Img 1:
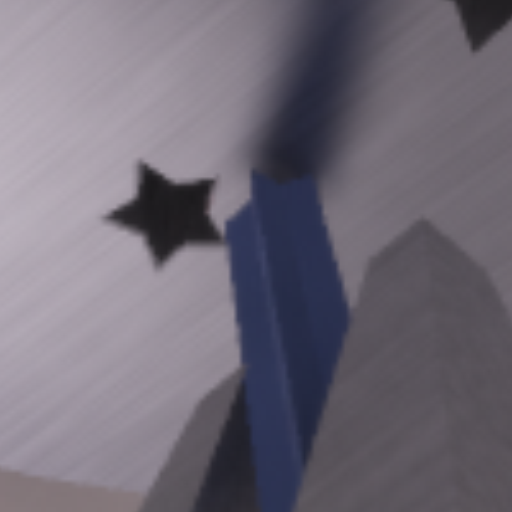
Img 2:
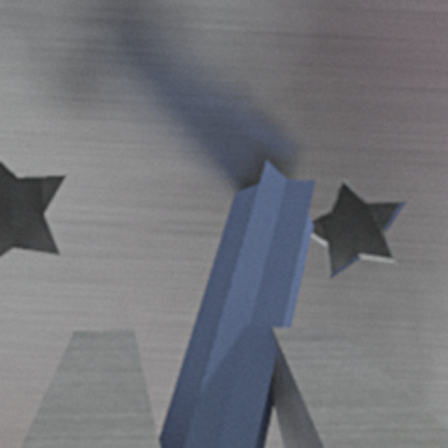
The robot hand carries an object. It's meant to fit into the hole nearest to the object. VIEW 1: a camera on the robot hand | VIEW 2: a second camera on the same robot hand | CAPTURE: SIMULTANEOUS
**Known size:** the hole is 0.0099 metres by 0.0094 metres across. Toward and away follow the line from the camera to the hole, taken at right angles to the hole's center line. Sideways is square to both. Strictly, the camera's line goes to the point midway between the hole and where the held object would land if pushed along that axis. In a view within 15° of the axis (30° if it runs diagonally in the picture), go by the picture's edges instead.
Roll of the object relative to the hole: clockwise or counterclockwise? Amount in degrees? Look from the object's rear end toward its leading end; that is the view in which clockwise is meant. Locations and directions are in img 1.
counterclockwise, 4 degrees

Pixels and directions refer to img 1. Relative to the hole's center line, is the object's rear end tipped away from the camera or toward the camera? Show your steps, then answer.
Leading end at [276, 211]
30 mm back along its center line: [310, 378]
If it were straight, that would be at [237, 483]
The difference has a component of 103.7 px toward the camera
At about 12.64 px/mm, that's 103.7 / 12.64 = 8.2 mm
Its rear end leans asin(8.2 / 30) = 16° that way, so its leading end points away from the camera
So: toward

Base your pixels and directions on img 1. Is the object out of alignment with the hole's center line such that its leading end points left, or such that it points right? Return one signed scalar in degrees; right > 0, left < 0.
-6

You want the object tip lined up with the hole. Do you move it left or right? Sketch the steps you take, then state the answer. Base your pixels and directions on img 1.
Leading end at [276, 211], hole at [169, 216]
Gap along the axis ≈ 2.2 mm
Pushed straight in, it lands at [278, 195]
Its miss has a component of 103.4 px right
Scale that way ≈ 12.6 px/mm
Offset = 103.4 / 12.6 = 8.2 mm
So: left

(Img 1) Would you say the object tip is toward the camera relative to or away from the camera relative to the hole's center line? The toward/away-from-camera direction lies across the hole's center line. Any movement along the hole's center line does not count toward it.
toward
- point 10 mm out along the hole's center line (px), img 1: [151, 293]
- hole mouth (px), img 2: [354, 230]
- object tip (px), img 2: [279, 197]
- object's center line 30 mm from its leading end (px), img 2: [229, 385]
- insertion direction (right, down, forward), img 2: [0.00, -0.30, 0.95]
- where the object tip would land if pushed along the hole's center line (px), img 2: [275, 187]

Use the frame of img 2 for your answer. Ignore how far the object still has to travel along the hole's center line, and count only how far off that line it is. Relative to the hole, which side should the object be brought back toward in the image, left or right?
Right

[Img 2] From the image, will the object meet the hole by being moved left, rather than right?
No
